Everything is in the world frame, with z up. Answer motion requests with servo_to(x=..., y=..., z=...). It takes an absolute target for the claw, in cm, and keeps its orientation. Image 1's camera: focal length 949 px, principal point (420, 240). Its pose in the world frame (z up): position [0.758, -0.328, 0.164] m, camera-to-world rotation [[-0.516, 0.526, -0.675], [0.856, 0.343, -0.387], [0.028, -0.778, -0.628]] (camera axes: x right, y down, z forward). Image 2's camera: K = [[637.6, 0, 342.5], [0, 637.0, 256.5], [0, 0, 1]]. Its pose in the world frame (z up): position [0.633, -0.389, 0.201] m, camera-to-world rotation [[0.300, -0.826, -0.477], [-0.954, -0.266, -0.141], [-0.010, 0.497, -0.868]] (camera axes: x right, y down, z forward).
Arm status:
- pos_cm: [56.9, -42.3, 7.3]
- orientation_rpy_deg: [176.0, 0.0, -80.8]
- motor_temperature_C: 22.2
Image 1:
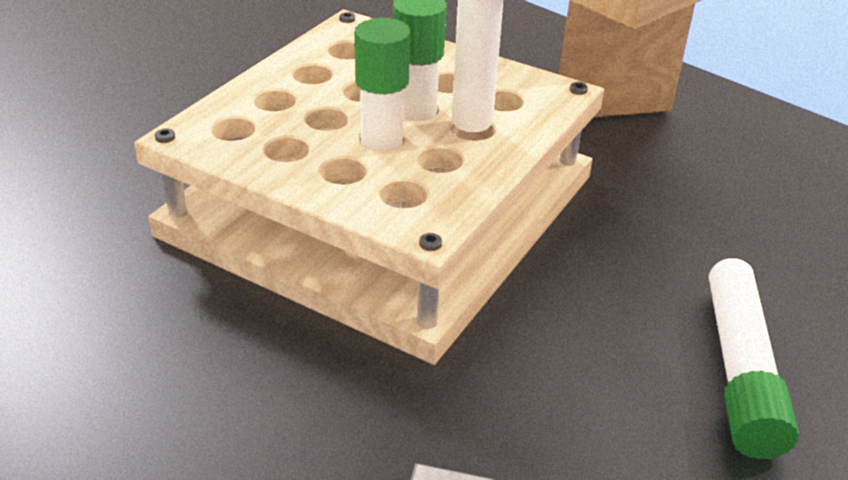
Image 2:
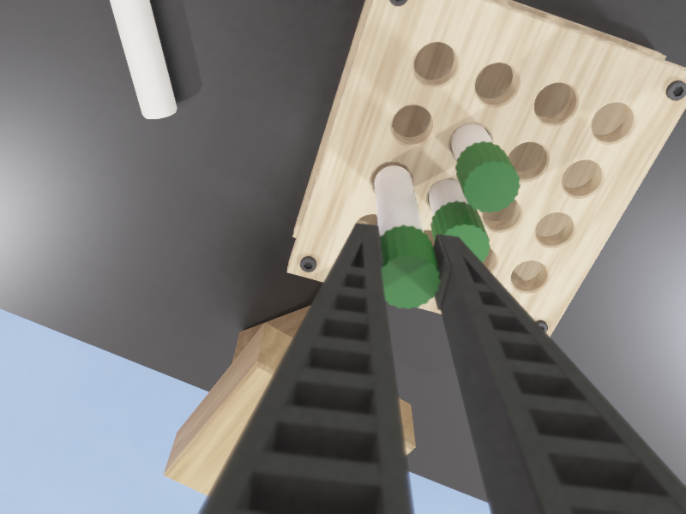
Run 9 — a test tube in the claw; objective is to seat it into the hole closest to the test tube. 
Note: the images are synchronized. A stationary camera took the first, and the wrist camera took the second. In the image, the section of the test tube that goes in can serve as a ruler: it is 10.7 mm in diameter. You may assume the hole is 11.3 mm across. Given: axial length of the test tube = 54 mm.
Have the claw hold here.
servo_to(x=56.9, y=-42.3, z=7.3)
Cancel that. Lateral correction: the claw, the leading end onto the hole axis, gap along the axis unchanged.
servo_to(x=56.8, y=-42.3, z=7.3)
